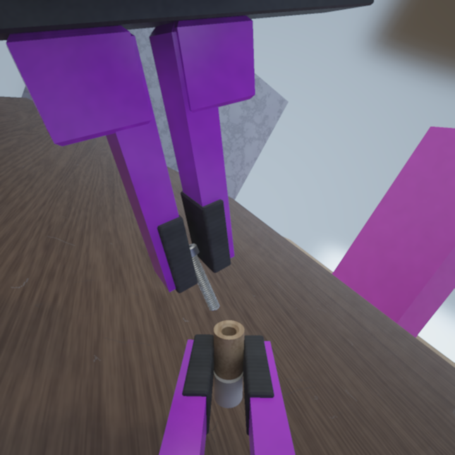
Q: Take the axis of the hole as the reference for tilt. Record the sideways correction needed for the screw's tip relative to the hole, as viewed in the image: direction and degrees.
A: Left, 22.2°
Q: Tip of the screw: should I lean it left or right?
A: Left.
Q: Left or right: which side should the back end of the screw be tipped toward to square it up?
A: Right
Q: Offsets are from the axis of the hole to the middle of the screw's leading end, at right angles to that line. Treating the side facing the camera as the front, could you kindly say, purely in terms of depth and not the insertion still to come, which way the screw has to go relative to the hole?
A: Toward the front
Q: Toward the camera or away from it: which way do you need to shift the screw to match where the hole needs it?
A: Toward
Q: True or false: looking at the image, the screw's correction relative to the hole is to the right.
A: True
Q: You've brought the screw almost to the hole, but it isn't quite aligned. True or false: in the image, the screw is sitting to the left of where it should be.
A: True
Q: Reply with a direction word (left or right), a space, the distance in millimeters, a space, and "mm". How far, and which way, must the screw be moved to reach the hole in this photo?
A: right 5.1 mm
